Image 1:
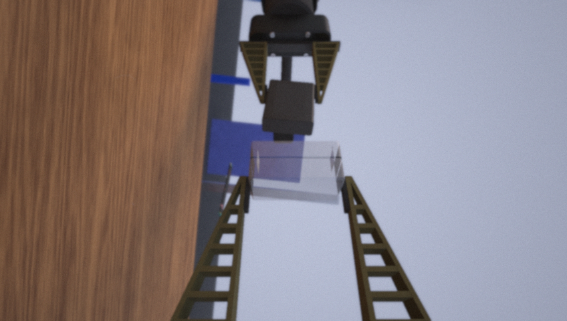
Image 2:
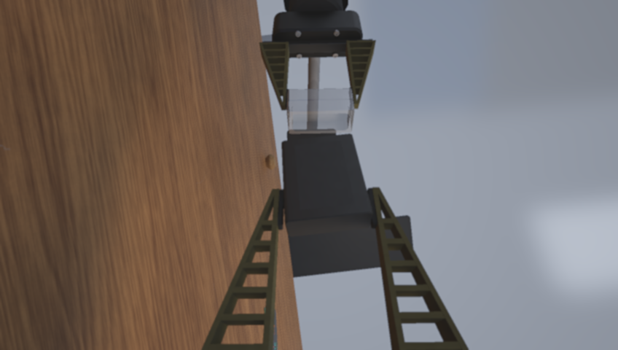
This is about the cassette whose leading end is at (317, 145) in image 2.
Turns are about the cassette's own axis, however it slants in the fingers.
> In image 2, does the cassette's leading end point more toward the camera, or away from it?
Away
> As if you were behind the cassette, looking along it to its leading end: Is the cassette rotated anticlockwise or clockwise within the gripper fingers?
Anticlockwise
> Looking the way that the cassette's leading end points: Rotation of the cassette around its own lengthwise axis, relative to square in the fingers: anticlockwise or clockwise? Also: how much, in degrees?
3° anticlockwise
